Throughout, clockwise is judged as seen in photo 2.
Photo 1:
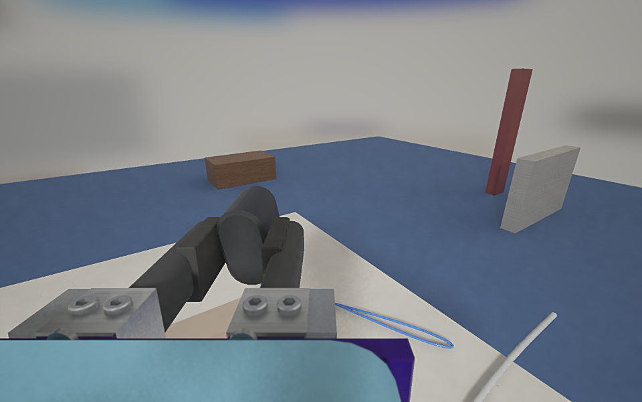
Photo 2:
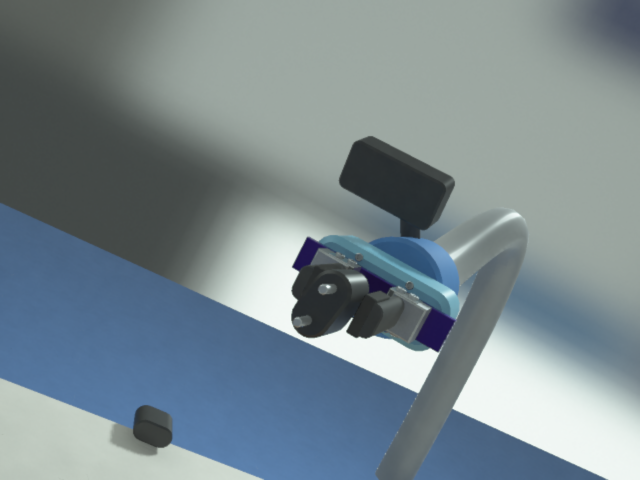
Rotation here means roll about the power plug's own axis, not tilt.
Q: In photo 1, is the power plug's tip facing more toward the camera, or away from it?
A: away
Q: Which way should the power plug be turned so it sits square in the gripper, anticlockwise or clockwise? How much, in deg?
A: anticlockwise, 10 degrees
